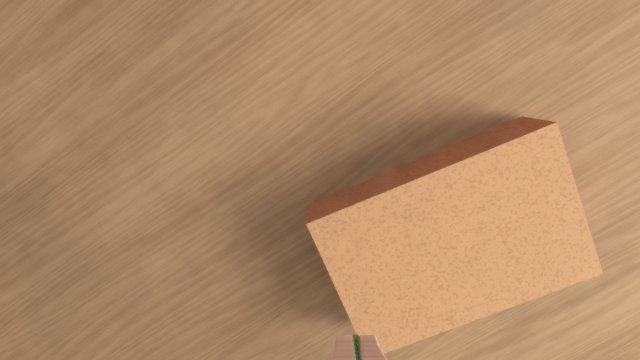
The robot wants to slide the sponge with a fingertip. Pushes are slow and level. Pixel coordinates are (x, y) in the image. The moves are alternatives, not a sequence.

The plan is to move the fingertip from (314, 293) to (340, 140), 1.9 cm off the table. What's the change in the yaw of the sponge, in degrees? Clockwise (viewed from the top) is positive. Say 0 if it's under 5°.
26

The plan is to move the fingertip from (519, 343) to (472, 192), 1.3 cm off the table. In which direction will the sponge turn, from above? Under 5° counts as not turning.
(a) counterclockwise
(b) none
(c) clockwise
a

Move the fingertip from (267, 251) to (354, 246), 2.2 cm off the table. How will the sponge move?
It slides along with almost no turn.

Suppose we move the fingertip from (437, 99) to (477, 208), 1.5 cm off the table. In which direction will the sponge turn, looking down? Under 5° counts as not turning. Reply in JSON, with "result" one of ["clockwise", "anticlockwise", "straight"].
{"result": "clockwise"}

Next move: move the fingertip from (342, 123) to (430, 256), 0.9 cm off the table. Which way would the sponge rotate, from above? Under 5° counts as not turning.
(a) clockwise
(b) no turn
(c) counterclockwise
c

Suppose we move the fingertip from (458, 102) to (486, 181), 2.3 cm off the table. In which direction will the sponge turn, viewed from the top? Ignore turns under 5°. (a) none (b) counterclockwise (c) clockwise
c

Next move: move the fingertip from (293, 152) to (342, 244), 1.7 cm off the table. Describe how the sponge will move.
It slides, and turns counterclockwise by about 15° (seen from above).

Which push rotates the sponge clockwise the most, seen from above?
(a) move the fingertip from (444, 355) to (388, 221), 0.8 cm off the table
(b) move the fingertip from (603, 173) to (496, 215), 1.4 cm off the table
(a)
